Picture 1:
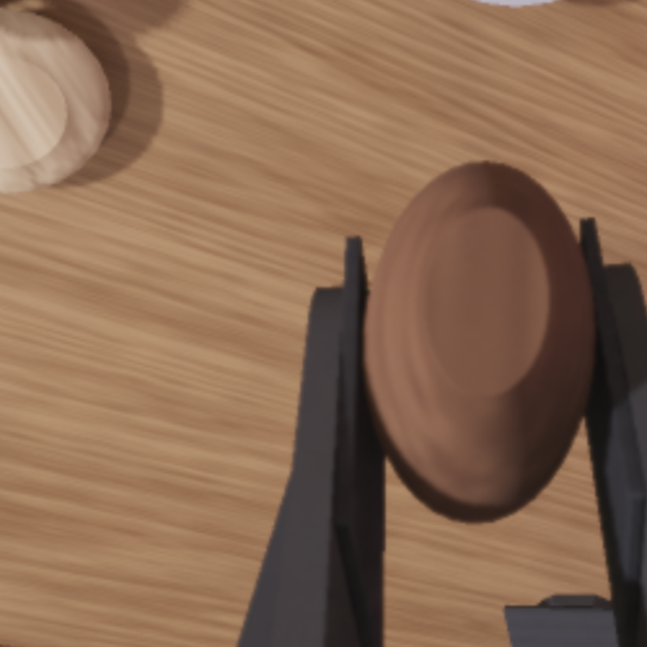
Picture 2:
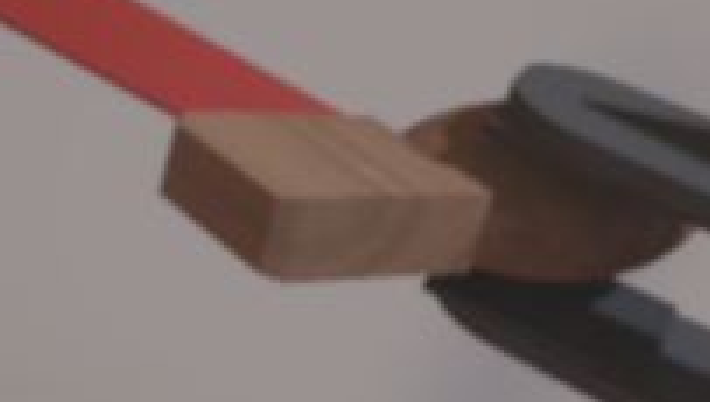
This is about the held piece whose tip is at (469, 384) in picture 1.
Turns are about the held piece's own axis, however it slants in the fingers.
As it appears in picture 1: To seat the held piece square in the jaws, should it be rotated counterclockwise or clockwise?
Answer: counterclockwise
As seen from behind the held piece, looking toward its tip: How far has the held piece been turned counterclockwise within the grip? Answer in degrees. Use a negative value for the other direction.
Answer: -6
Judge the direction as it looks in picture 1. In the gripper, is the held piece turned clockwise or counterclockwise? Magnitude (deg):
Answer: clockwise, 6°
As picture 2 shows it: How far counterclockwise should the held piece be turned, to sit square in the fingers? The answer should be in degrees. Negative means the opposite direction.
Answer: -6
